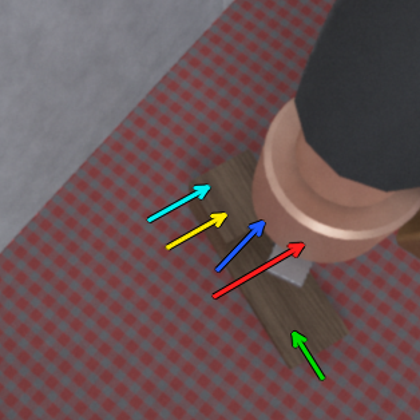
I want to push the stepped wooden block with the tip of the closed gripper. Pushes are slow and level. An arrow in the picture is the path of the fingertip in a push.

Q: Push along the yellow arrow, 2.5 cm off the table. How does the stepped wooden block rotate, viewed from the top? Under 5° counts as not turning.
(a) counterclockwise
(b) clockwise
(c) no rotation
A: b
